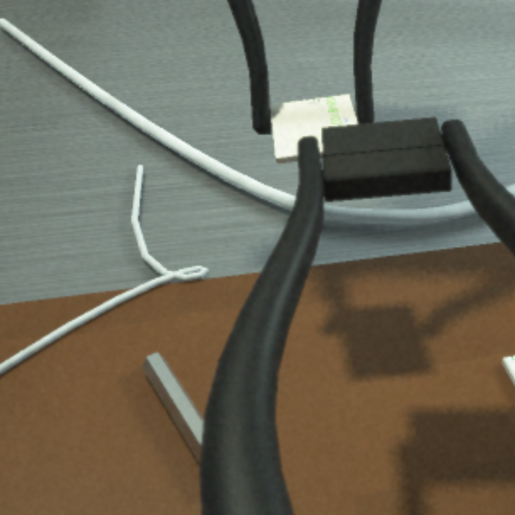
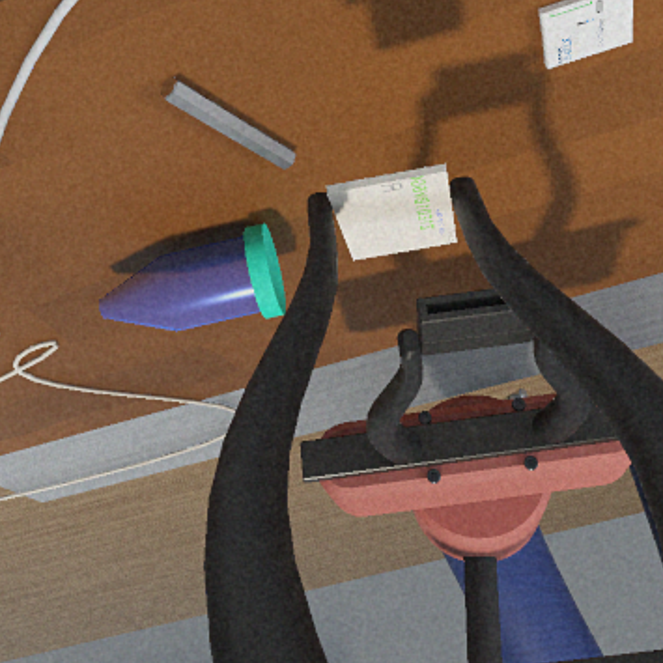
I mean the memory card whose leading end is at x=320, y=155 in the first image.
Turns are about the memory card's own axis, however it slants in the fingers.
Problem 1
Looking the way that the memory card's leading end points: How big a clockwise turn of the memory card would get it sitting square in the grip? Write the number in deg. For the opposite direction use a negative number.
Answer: 0.0
